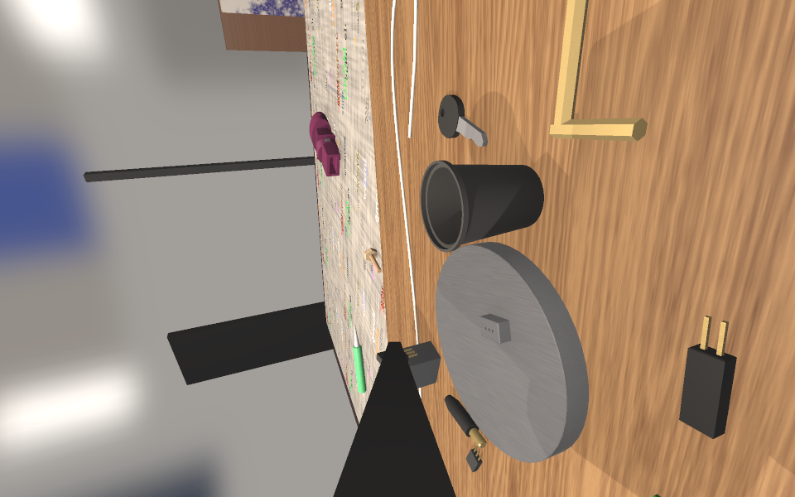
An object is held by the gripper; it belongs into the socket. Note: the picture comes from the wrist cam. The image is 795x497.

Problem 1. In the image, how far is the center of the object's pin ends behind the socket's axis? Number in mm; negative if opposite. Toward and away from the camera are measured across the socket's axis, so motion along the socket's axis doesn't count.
36.3
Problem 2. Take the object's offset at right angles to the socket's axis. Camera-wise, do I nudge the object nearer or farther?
nearer
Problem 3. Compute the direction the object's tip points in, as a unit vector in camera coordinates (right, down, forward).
[0.87, -0.11, 0.47]
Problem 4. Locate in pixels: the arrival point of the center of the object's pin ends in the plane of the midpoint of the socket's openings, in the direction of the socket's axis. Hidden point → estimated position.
(454, 340)
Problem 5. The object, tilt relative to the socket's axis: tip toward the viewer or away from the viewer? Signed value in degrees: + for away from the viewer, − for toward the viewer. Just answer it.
9
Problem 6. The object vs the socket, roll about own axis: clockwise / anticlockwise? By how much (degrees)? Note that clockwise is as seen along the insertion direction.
Unclear from this view: somewhere between 32° clockwise and 2° anticlockwise. A closer look or another angle would help.
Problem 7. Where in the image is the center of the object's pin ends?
(414, 351)
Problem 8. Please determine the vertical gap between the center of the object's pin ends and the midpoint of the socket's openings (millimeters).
23.0 mm
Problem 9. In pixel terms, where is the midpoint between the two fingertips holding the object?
(394, 352)
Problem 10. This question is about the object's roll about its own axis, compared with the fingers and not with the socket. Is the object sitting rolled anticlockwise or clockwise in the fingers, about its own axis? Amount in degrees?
Hard to tell from this view: probably between 20° clockwise and 14° anticlockwise. A closer look or another angle would help.
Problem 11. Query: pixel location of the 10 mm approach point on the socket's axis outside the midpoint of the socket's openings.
(468, 335)
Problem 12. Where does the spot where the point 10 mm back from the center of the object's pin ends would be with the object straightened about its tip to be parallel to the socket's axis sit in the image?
(395, 356)
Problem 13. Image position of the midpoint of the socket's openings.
(488, 329)
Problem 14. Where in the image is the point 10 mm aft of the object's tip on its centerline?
(397, 356)
